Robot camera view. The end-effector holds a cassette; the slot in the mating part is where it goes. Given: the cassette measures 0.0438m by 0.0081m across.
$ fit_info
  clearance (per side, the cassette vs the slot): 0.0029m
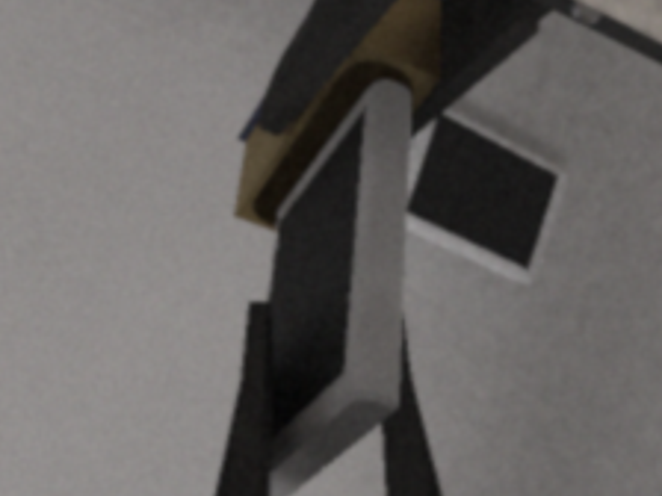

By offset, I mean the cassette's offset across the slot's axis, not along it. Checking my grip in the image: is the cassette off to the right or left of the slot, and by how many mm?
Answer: Right, 2.6 mm
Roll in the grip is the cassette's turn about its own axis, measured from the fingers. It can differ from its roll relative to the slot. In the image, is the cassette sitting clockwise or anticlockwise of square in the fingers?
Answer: clockwise
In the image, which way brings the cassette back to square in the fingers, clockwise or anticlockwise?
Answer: anticlockwise
